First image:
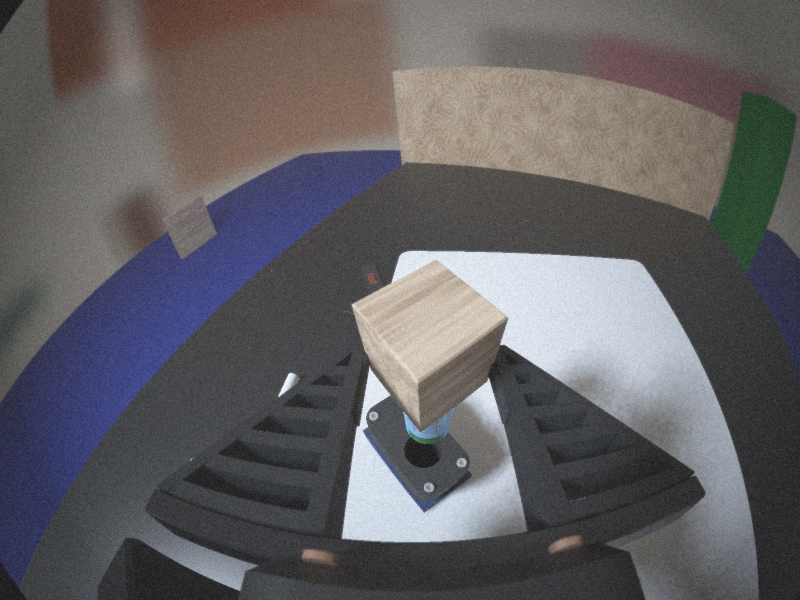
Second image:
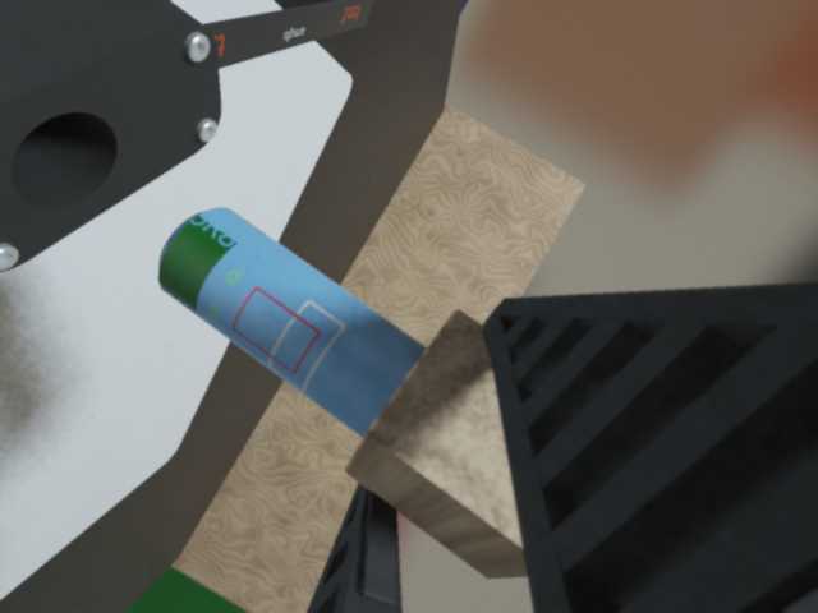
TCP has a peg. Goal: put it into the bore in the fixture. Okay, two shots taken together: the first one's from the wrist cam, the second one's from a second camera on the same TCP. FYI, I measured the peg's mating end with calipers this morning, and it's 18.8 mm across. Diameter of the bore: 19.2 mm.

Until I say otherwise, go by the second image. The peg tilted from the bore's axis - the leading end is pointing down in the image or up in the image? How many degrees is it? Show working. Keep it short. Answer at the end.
Leading end at (191, 245)
50 mm back along its center line: (418, 408)
If it were straight, that would be at (412, 417)
The difference has a component of 10.4 px up in the image
At about 5.9 px/mm, that's 10.4 / 5.9 = 1.8 mm
Its rear end leans asin(1.8 / 50) = 2° that way, so its leading end points down in the image
Answer: Down, 2°
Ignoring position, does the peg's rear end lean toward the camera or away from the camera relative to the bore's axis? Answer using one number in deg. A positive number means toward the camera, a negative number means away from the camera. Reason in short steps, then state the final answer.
If it were straight, the peg would be seen about 62° from end-on
It's seen about 61° from end-on
Its rear end leans 62 - 61 = 1° toward the camera, so its leading end points away from the camera
Answer: 1
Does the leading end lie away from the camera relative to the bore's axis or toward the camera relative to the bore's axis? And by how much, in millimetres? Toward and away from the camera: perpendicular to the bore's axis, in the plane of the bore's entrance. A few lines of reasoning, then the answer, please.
The second image: leading end at (191, 245), bore at (68, 162)
The first image: leading end at (427, 425), bore at (423, 449)
Let g be the gap along the axis, d the offset away from the second image's camera, and s the offset downward in the second image
s ≈ -1.8 mm
In the second image it looks 21.6 mm out along the axis: 0.76 g + 0.64 d + 0.01 s = 21.6
In the first image it looks 11.2 mm out along the axis: 0.25 g + 0.89 d - 0.39 s = 11.2
Solving: g = 24.2 mm, d = 5.0 mm
Answer: Away, 5.0 mm
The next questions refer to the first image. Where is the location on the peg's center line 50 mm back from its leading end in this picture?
(428, 369)
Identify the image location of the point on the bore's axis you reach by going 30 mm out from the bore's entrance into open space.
(426, 432)
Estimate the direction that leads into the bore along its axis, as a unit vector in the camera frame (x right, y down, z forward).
[0.00, 0.68, 0.73]
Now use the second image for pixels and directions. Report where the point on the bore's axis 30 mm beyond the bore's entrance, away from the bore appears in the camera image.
(199, 265)
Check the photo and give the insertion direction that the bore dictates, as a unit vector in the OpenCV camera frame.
[-0.79, -0.60, 0.08]
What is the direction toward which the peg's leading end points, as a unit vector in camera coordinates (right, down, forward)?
[-0.82, -0.57, 0.10]
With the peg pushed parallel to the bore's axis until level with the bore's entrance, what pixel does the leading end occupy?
(92, 168)
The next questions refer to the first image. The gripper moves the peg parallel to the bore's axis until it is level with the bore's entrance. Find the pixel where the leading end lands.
(425, 440)
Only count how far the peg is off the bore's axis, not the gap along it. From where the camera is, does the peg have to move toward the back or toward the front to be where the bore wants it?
front
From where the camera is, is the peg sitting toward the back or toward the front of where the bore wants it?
back
